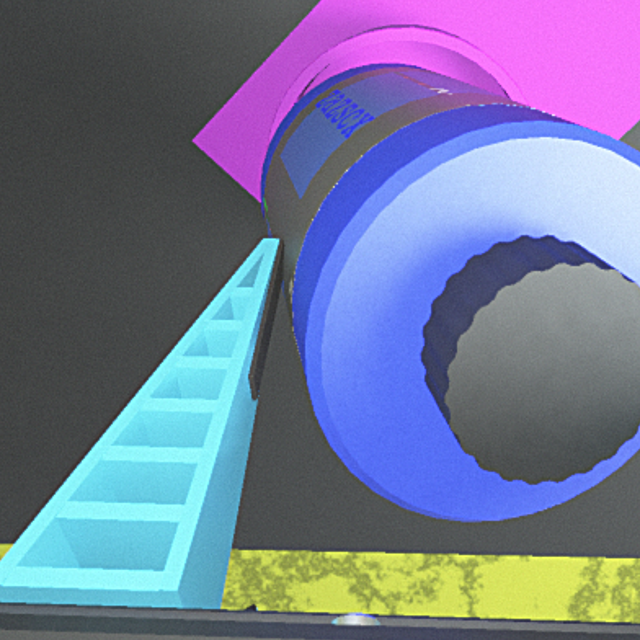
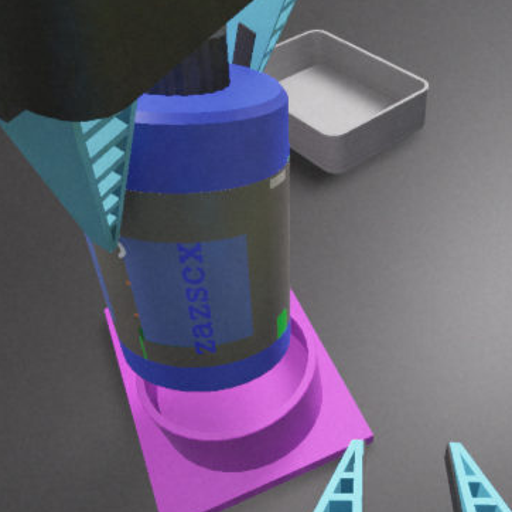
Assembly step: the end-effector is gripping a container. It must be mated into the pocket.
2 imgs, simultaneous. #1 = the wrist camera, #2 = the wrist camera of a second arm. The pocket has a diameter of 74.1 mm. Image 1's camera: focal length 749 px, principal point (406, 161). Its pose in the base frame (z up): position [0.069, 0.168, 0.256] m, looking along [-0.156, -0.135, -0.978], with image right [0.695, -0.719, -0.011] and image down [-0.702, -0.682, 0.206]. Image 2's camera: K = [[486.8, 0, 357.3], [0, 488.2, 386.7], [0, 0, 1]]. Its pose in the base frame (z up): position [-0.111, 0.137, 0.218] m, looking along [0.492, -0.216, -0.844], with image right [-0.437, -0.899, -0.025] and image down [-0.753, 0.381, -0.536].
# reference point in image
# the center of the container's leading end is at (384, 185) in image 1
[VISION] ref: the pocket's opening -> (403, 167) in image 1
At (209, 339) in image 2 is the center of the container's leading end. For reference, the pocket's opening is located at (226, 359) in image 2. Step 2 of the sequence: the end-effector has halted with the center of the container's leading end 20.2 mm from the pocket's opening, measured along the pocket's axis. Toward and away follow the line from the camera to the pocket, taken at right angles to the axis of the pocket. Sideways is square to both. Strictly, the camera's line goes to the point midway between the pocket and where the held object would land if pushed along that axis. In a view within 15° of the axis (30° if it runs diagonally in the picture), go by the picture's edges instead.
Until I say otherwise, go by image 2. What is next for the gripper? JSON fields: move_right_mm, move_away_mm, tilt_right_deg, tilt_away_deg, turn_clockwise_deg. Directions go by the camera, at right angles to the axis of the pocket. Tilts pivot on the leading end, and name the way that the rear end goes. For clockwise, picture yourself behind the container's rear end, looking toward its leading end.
{"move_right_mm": 3.2, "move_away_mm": 3.6, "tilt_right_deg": -12, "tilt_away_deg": -10, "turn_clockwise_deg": 0}
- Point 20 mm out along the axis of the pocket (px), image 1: (402, 183)
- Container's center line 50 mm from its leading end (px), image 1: (440, 246)
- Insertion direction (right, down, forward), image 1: [0.01, -0.21, 0.98]
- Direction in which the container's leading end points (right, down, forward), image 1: [-0.26, -0.22, 0.94]
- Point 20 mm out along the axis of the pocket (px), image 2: (214, 331)
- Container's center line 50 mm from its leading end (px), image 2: (192, 224)
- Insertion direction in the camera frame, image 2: [0.02, 0.54, 0.84]
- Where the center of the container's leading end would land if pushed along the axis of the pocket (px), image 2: (222, 367)
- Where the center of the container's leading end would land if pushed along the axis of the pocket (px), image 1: (387, 169)
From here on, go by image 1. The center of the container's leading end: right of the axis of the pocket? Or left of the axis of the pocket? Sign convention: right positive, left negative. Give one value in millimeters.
-5
